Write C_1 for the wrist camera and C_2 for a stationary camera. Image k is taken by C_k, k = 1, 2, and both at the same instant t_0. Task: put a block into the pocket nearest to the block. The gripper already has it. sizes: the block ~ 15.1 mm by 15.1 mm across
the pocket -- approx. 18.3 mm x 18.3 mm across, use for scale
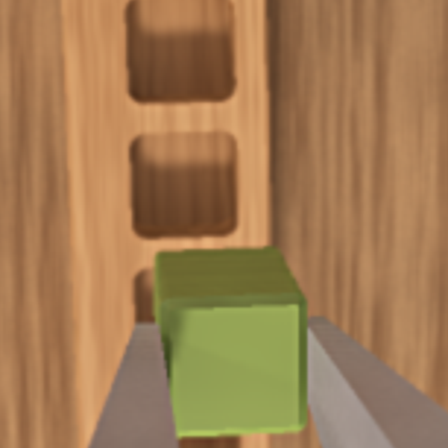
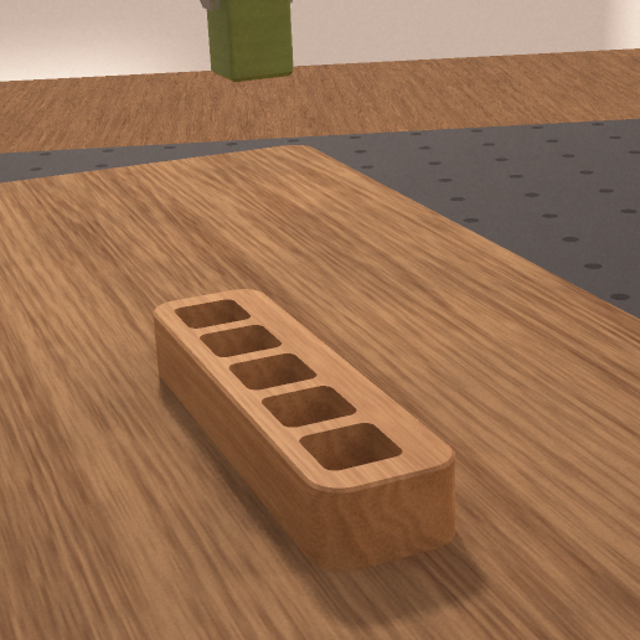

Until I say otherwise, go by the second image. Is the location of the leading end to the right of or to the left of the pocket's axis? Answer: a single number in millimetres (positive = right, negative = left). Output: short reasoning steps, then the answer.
Leading end at (252, 74), pocket at (272, 371)
Gap along the axis ≈ 73.0 mm
Pushed straight in, it lands at (269, 369)
Its miss has a component of 2.4 px left
Scale that way ≈ 4.02 px/mm
Offset = 2.4 / 4.02 = 0.6 mm
=> -0.6

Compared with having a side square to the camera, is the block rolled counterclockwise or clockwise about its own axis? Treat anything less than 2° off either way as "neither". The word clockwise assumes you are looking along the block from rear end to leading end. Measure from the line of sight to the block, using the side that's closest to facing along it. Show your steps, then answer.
Across its leading end, its midline runs from (224, 77) to (278, 71)
Square to the camera, that would run from (223, 76) to (280, 73)
So it's rolled about 20° counterclockwise
=> counterclockwise

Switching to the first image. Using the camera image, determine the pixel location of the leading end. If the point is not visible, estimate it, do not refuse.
(218, 308)

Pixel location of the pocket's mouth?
(184, 185)

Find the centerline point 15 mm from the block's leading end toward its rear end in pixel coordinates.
(228, 345)

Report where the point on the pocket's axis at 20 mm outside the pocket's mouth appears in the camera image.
(191, 209)

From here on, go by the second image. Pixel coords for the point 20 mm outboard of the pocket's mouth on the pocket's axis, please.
(267, 295)

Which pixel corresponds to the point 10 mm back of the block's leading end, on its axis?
(249, 29)

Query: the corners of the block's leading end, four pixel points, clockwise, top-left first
(215, 73), (268, 67), (289, 75), (234, 82)

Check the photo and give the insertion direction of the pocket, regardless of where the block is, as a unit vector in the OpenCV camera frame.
[0.04, 0.93, 0.37]

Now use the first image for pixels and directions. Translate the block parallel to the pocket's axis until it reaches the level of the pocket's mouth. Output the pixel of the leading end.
(185, 193)

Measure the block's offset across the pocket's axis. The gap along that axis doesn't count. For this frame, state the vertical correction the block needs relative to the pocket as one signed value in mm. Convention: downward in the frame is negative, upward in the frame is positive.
+1.3 mm
